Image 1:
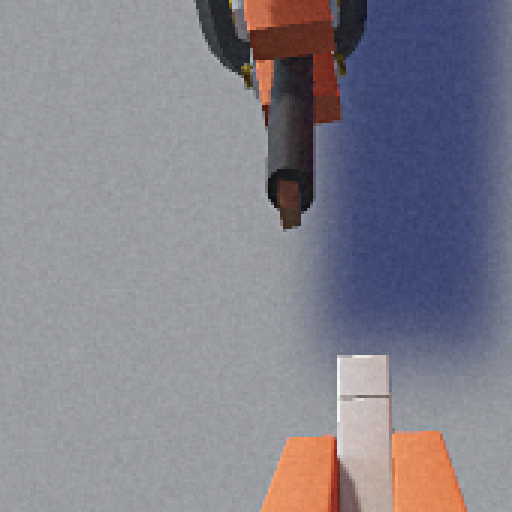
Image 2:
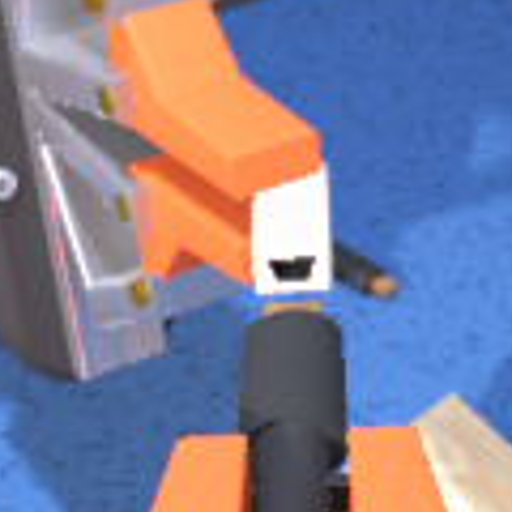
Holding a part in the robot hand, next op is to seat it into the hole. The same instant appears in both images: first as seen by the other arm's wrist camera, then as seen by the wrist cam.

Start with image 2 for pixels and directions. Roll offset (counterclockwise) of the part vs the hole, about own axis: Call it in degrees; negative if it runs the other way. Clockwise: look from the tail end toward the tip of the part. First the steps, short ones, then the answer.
Across its tip, its midline runs from (267, 315) to (318, 312)
Matched to the hole, that would run from (267, 315) to (318, 312)
So it's rolled about 0°
So: 0
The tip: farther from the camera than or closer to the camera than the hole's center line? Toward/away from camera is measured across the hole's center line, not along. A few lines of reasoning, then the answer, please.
Image 2: tip at (293, 313), hole at (292, 269)
Image 1: tip at (290, 218), hole at (364, 373)
Let g be the gap along the axis, d the offset away from image 2's camera, and s the offset to the right in image 2
s ≈ 0.1 mm
In image 2 it looks 4.5 mm out along the axis: 0.48 g + 0.87 d = 4.5
In image 1 it looks 23.0 mm out along the axis: 0.84 g + 0.06 d - 0.53 s = 23.0
Solving: g = 28.2 mm, d = -10.4 mm
So: Closer
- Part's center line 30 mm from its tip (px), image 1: (293, 74)
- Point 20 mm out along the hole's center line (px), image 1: (361, 254)
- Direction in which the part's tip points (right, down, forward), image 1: [0.03, 0.88, -0.47]
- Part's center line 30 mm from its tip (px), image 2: (292, 493)
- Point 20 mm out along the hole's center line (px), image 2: (292, 356)
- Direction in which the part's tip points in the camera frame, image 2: [-0.03, -0.61, 0.79]
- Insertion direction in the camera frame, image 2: [-0.03, -0.60, 0.80]
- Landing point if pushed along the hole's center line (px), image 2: (293, 193)
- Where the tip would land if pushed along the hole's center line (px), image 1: (287, 381)
